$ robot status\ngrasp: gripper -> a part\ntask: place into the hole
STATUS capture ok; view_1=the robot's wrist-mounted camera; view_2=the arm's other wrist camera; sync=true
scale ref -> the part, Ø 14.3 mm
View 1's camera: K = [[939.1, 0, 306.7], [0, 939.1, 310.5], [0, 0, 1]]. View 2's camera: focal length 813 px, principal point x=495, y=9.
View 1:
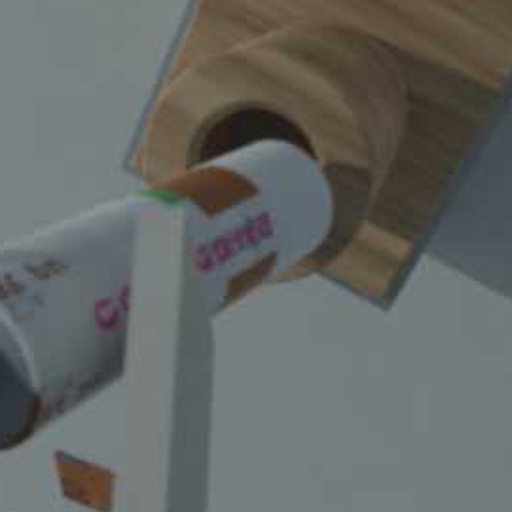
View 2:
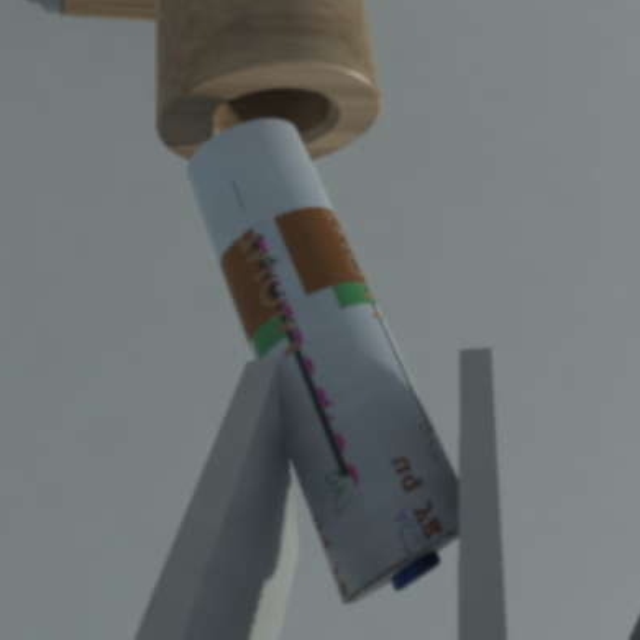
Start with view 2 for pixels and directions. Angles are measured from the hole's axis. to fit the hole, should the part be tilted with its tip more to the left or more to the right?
right
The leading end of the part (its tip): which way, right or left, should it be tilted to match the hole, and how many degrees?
Right, 15°
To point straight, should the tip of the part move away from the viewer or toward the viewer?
toward
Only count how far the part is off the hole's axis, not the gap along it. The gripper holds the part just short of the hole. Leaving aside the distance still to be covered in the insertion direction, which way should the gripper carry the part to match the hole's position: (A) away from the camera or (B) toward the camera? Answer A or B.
A
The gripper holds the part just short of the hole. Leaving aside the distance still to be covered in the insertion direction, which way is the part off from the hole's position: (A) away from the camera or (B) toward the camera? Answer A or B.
B
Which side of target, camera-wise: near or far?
Near.
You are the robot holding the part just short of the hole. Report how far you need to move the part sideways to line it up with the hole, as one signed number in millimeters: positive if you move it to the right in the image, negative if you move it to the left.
+4.2 mm
